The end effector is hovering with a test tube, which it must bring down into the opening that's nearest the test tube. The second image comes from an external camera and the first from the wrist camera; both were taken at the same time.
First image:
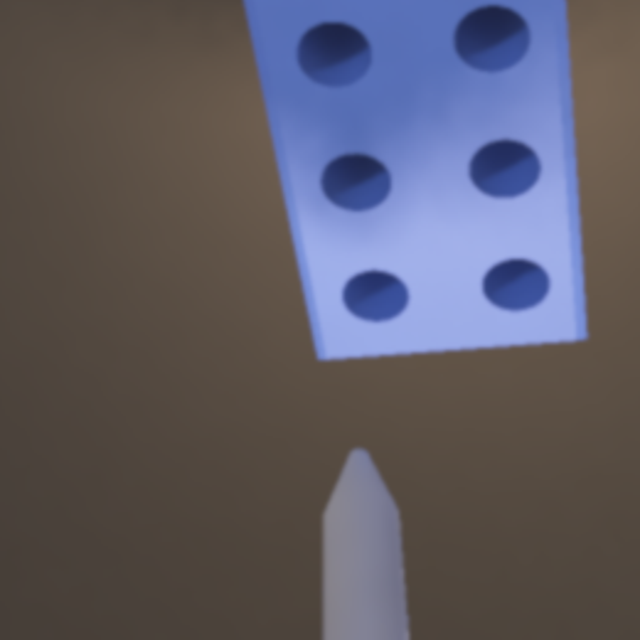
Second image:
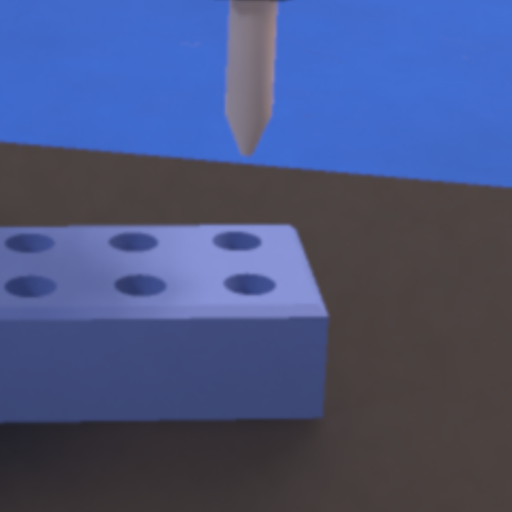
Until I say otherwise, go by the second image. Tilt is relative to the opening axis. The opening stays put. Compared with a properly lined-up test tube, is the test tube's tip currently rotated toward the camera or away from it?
The tip is rotated 5° toward the camera.
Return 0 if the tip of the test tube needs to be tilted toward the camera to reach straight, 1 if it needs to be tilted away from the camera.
1
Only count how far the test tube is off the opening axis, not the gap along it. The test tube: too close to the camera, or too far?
Too close
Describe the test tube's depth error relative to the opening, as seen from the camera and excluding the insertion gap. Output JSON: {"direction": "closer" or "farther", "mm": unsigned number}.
{"direction": "closer", "mm": 1.4}
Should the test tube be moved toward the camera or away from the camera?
away from the camera
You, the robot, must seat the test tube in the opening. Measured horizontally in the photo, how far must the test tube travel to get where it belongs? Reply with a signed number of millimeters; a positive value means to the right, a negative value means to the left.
+1.6 mm
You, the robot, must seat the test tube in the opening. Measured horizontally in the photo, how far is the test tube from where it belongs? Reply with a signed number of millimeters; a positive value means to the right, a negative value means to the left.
-1.6 mm
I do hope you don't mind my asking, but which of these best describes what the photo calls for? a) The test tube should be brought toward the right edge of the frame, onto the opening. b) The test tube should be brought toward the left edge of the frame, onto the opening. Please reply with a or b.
a
